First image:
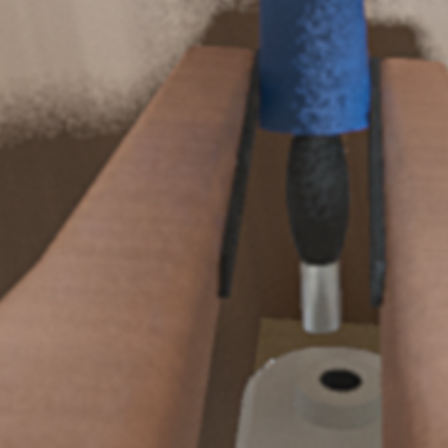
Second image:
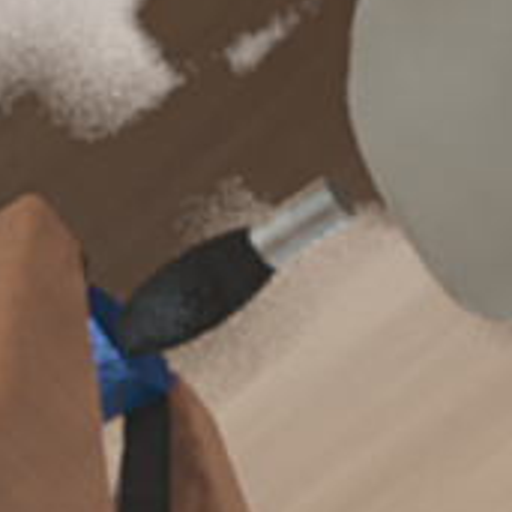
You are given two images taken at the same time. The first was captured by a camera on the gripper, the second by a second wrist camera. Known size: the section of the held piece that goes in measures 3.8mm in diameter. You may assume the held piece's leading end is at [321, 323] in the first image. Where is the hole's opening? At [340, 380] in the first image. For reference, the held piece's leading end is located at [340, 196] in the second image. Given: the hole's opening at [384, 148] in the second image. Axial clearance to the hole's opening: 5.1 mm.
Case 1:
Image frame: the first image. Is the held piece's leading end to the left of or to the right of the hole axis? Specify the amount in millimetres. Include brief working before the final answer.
Tip at [321, 323], hole at [340, 380]
Gap along the axis ≈ 5.1 mm
Pushed straight in, it lands at [318, 371]
Its miss has a component of 23.0 px to the left
Scale that way ≈ 10.04 px/mm
Offset = 23.0 / 10.04 = 2.3 mm
=> Left, 2.3 mm
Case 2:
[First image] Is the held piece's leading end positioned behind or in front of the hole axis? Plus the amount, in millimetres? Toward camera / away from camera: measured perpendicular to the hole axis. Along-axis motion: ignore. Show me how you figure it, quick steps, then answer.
The first image: tip at [321, 323], hole at [340, 380]
The second image: tip at [340, 196], hole at [384, 148]
Let g be the gap along the axis, d the offset away from the first image's camera, and s the offset to the right in the first image
s ≈ -2.3 mm
In the first image it looks 5.1 mm out along the axis: 0.86 g + 0.52 d + 0.01 s = 5.1
In the second image it looks 4.5 mm out along the axis: 0.97 g - 0.22 d + 0.1 s = 4.5
Solving: g = 5.2 mm, d = 1.3 mm
=> Behind, 1.3 mm
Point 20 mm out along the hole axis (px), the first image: [355, 190]
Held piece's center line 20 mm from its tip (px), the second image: [137, 330]
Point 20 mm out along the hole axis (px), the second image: [156, 272]
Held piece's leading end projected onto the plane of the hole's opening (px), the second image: [401, 164]
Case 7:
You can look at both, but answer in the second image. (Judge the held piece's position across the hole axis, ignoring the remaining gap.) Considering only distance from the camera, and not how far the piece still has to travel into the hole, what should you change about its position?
Move it closer to the camera
